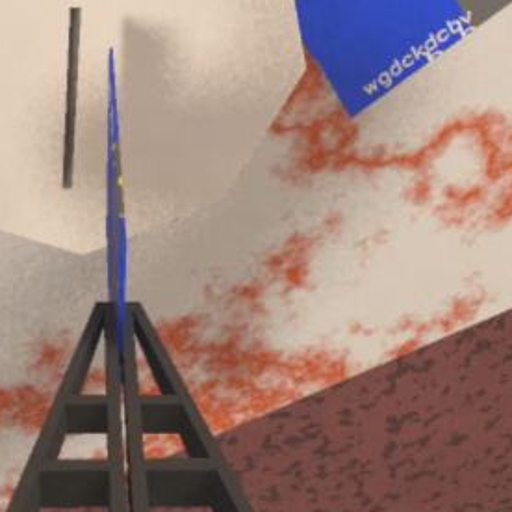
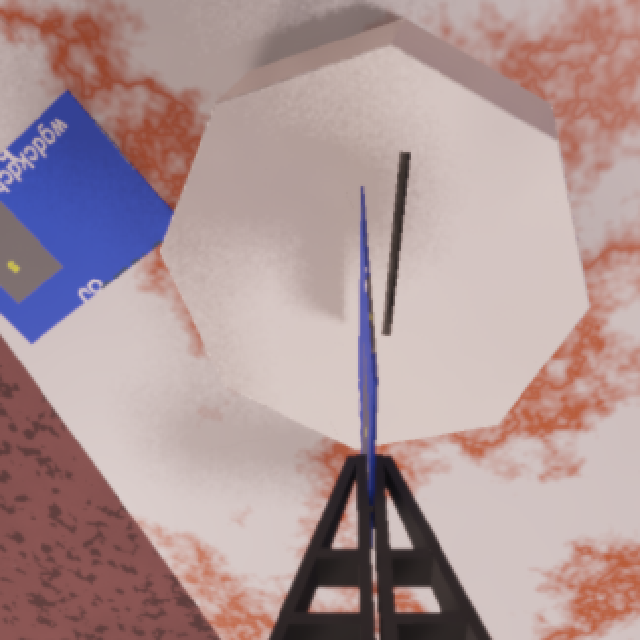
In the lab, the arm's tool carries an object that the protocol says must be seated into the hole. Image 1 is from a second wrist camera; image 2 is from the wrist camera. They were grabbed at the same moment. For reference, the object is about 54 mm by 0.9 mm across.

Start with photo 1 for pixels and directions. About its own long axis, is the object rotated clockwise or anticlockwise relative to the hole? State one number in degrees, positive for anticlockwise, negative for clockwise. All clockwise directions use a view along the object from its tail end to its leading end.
+3

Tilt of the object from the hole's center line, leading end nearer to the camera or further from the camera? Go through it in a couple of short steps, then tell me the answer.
Leading end at [109, 145]
50 mm back along its center line: [114, 254]
If it were straight, that would be at [151, 254]
The difference has a component of 11.3 px nearer to the camera
At about 3.63 px/mm, that's 11.3 / 3.63 = 3.1 mm
Its tail end leans asin(3.1 / 50) = 4° that way, so its leading end points further from the camera
Answer: further

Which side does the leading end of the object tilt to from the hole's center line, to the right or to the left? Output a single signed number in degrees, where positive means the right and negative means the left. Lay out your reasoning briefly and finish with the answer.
Leading end at [109, 145]
50 mm back along its center line: [114, 254]
If it were straight, that would be at [151, 254]
The difference has a component of 35.1 px to the left
At about 4.59 px/mm, that's 35.1 / 4.59 = 7.6 mm
Its tail end leans asin(7.6 / 50) = 9° that way, so its leading end points to the right
Answer: +9

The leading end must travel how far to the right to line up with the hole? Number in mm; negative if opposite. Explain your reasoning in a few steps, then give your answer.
Leading end at [109, 145], hole at [71, 104]
Gap along the axis ≈ 24.9 mm
Pushed straight in, it lands at [92, 104]
Its miss has a component of 20.7 px to the right
Scale that way ≈ 3.46 px/mm
Offset = 20.7 / 3.46 = 6.0 mm
Answer: -6.0

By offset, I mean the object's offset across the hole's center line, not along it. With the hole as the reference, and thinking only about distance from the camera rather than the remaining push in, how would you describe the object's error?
Further from the camera than the target

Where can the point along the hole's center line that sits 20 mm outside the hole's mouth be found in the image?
[82, 137]

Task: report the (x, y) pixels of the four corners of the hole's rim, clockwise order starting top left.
[69, 7], [81, 7], [71, 188], [62, 189]

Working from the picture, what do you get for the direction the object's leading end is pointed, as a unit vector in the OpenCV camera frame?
[-0.02, -0.60, 0.80]

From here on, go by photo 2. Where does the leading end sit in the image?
[360, 285]

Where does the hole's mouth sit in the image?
[395, 250]

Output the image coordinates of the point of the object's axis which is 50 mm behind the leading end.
[366, 393]

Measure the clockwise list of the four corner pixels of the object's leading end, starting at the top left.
[360, 190], [364, 190], [360, 368], [357, 368]

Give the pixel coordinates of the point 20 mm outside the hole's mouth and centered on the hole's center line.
[387, 280]

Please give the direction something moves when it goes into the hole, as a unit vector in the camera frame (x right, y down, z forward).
[0.15, -0.58, 0.80]

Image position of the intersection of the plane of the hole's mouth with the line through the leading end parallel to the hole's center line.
[372, 247]
